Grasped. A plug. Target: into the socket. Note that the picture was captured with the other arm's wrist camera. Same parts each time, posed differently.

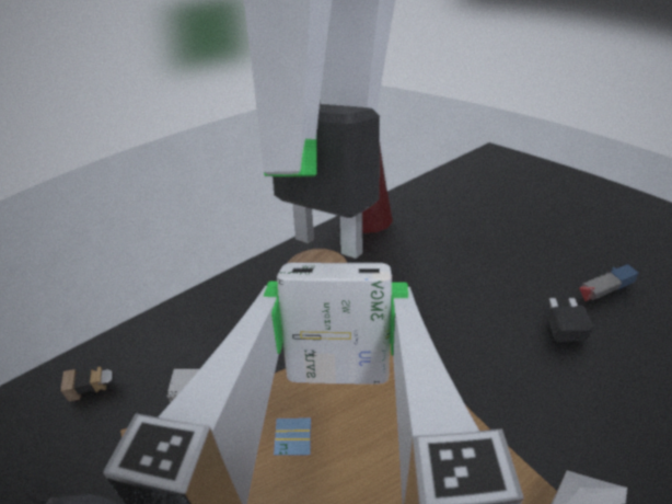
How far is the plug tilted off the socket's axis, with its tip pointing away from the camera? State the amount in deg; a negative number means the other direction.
+10

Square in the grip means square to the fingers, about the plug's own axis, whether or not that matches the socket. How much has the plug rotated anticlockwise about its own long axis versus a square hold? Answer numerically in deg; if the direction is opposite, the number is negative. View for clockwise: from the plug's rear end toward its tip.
+1

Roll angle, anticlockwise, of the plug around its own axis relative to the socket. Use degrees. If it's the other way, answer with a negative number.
-31

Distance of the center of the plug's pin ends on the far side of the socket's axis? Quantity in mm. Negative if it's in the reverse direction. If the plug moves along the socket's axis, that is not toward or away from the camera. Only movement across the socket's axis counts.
+20.6

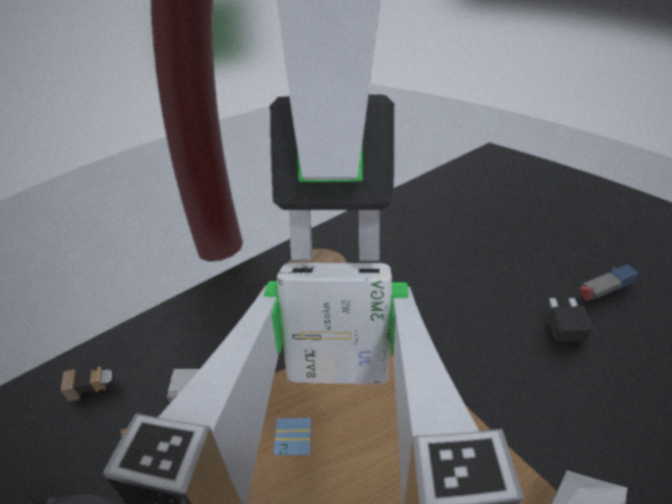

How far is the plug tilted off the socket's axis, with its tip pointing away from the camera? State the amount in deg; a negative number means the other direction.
0

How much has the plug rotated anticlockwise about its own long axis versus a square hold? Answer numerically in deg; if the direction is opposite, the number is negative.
0

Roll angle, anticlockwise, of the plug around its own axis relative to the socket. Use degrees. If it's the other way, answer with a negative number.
0

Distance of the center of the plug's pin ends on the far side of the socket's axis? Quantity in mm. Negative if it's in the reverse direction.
0.0
